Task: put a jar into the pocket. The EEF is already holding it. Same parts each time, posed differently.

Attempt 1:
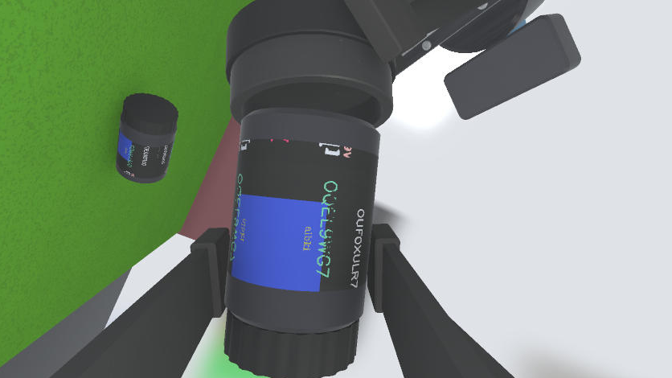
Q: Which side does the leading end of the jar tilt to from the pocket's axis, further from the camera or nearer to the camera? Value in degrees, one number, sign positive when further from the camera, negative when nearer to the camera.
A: -10

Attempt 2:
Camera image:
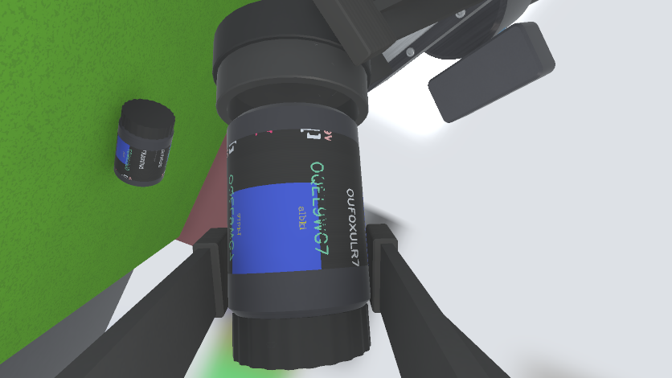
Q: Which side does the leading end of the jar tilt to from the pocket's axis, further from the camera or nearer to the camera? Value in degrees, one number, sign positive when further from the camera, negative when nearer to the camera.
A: 0

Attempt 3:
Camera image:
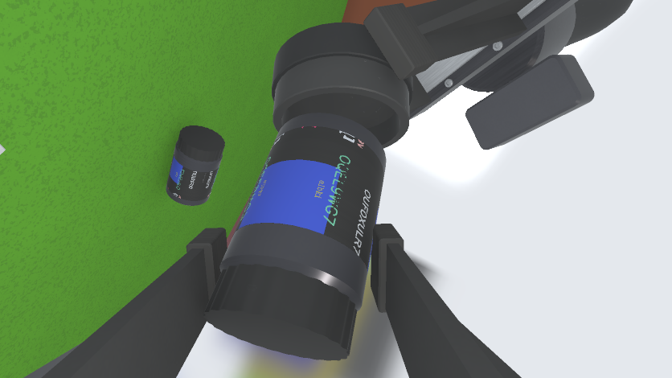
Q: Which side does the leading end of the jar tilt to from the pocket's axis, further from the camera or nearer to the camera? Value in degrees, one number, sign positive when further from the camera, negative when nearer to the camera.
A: 18

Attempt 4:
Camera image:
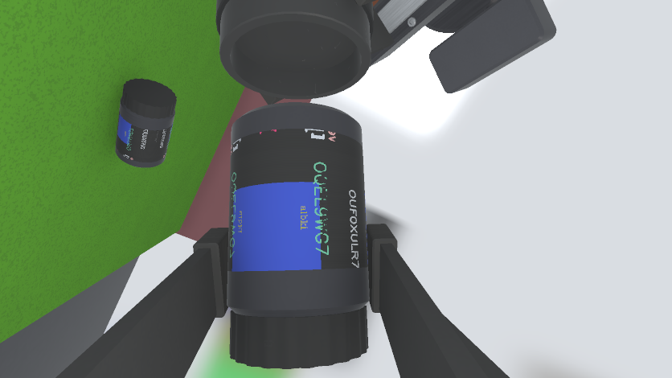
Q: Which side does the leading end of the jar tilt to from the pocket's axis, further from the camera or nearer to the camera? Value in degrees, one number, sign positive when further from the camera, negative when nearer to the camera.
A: 0

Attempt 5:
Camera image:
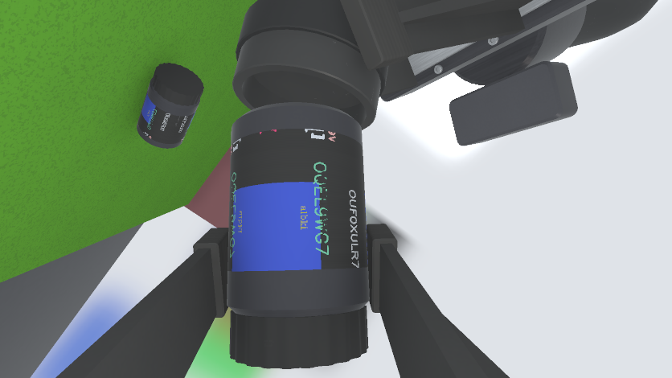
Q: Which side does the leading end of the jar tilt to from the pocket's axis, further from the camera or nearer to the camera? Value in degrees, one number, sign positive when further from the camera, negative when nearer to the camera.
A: 2

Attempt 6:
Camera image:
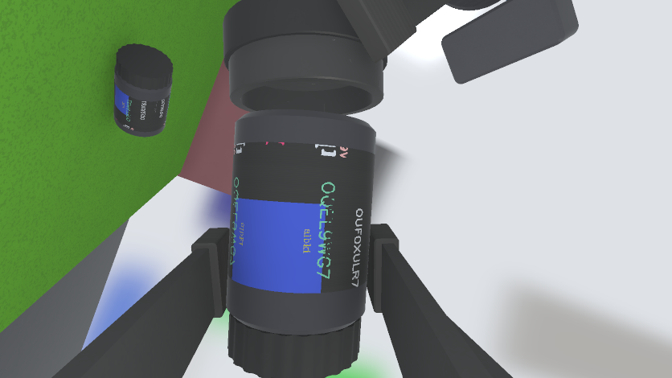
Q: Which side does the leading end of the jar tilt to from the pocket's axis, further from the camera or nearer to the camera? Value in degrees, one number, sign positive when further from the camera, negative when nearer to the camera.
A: -1

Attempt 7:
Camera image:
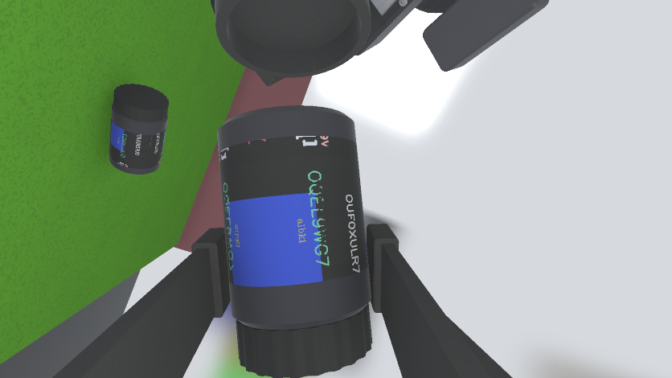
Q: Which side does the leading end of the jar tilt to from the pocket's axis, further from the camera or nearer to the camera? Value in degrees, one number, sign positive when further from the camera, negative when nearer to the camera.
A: -9

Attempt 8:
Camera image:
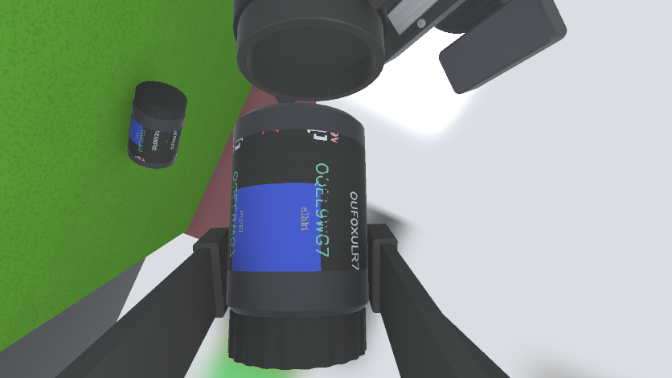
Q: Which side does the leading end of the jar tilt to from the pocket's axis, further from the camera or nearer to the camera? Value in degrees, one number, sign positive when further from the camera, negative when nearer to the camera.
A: -1
